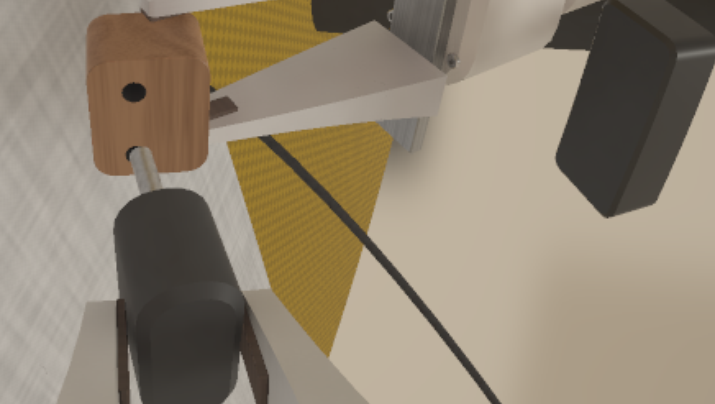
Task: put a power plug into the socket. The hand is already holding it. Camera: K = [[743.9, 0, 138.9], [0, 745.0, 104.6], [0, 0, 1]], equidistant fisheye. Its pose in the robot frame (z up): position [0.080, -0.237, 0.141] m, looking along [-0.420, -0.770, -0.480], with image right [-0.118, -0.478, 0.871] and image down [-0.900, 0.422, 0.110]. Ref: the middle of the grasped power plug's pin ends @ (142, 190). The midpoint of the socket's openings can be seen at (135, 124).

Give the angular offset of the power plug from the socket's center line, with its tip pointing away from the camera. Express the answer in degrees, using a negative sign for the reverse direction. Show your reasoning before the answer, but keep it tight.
If it were straight, the power plug would be seen about 44° from end-on
It's seen about 42° from end-on
Its rear end leans 44 - 42 = 2° closer to the camera, so its tip points farther from the camera
Final answer: +2
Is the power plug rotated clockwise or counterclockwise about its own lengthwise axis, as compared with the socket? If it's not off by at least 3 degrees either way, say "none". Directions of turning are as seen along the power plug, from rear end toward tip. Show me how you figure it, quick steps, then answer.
Across its tip, its midline runs from (131, 192) to (152, 189)
Matched to the socket, that would run from (131, 192) to (152, 189)
So it's rolled about 0°
Final answer: none
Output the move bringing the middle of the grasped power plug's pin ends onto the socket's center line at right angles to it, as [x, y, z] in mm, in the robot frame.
[-6.7, -1.0, -1.3]
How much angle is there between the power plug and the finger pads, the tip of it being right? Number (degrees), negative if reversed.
-7
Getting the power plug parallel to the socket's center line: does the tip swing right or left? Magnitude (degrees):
Right, 8 degrees
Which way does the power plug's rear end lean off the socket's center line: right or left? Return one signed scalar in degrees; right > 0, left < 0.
+8
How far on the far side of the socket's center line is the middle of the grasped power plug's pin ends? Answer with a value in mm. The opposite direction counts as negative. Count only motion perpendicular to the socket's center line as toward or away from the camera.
-6.9
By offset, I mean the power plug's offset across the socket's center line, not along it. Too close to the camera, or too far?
Too close.
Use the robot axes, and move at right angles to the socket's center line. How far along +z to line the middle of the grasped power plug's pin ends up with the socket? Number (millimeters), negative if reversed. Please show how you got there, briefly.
Move right ≈ -0.2 mm, along [-0.05, -0.52, 0.86]
Move farther from the camera ≈ 6.9 mm, along [-0.97, -0.17, -0.15]
z: -0.2 × 0.86 + 6.9 × -0.15 = -1.2 mm
Final answer: -1.2
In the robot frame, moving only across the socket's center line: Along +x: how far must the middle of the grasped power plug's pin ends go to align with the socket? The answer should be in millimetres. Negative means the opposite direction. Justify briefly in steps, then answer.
Move right ≈ -0.2 mm, along [-0.05, -0.52, 0.86]
Move farther from the camera ≈ 6.9 mm, along [-0.97, -0.17, -0.15]
x: -0.2 × -0.05 + 6.9 × -0.97 = -6.7 mm
Final answer: -6.7
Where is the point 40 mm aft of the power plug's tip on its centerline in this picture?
(187, 348)
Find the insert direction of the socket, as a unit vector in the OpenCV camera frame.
[-0.06, -0.61, 0.79]
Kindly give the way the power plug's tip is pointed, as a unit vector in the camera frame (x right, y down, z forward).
[-0.18, -0.56, 0.81]
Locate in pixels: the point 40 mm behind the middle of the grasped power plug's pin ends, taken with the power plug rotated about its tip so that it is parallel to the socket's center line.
(156, 358)
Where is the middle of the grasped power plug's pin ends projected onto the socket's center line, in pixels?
(142, 214)
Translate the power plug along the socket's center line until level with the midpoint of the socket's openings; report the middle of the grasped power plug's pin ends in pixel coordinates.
(134, 101)
